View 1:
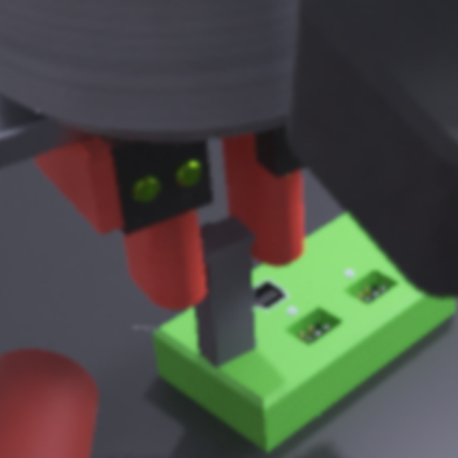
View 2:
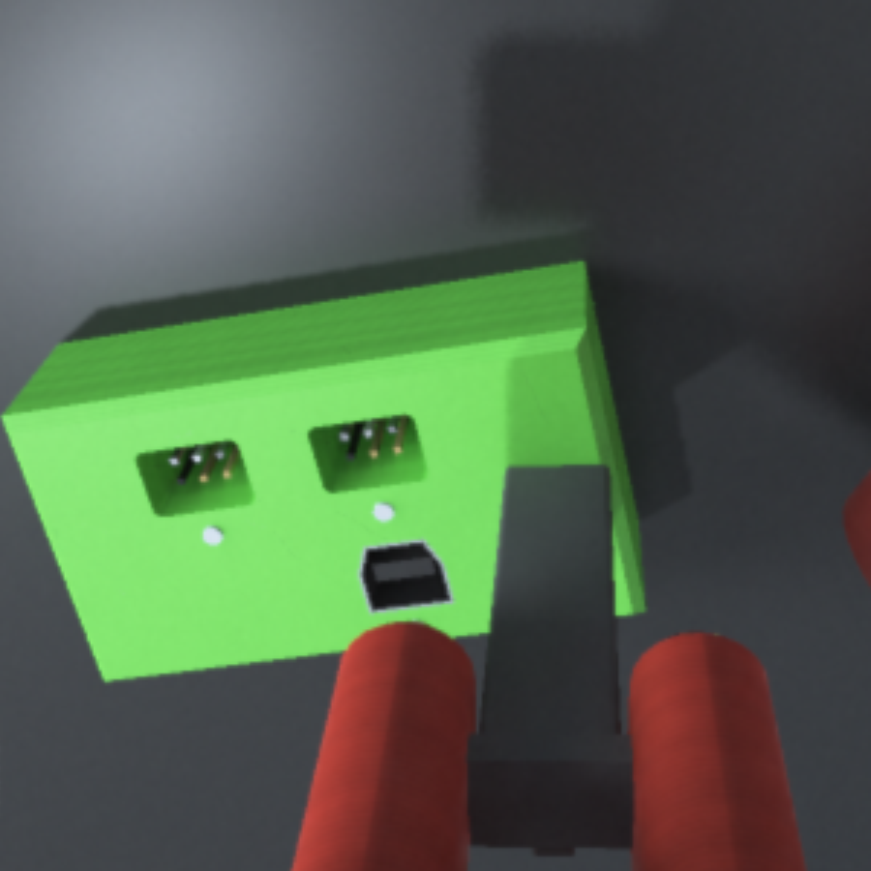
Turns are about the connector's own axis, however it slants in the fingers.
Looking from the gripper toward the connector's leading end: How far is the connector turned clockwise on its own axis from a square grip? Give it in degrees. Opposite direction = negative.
-3.4
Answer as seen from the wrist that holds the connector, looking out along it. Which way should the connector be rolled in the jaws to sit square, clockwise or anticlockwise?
clockwise
